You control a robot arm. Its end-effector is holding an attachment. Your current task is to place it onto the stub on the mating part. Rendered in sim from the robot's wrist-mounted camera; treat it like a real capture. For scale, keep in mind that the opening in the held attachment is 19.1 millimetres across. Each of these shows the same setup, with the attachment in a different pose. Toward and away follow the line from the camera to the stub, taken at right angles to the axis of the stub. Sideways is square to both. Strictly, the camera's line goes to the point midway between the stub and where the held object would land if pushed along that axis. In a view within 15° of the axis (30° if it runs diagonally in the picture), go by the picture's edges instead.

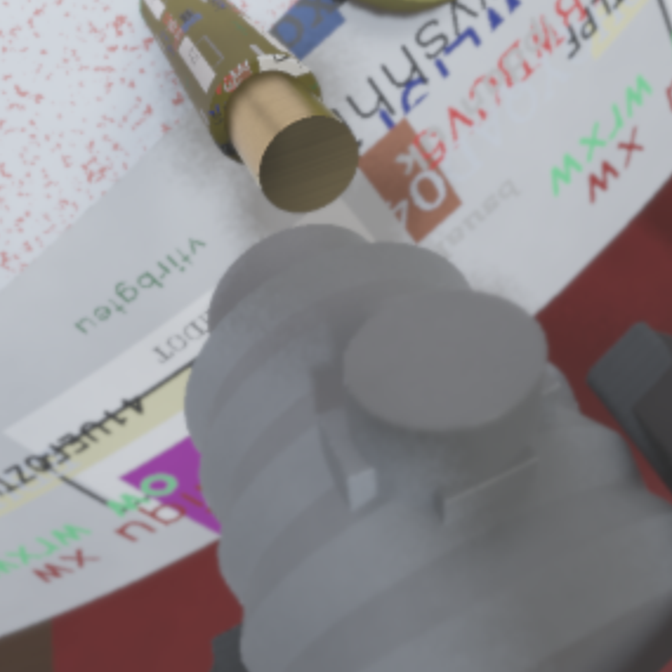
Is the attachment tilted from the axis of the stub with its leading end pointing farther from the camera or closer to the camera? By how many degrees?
5° farther
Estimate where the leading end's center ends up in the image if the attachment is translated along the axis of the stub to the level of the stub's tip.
[253, 222]
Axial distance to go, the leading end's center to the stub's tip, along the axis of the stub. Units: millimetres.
24 mm

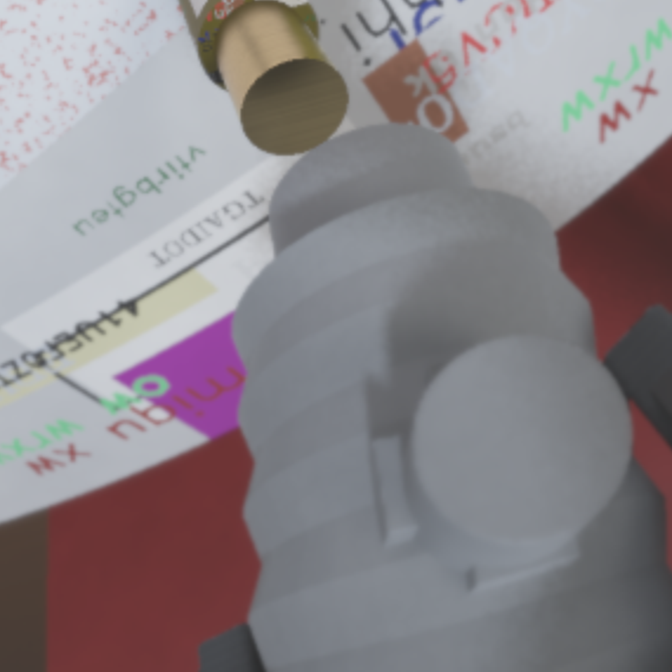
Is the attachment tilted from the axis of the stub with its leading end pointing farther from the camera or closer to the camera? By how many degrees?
3° closer
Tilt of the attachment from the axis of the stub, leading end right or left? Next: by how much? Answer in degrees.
8° right
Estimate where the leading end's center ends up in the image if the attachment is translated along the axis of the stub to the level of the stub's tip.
[312, 100]
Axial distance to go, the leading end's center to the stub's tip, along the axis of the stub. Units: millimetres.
26 mm
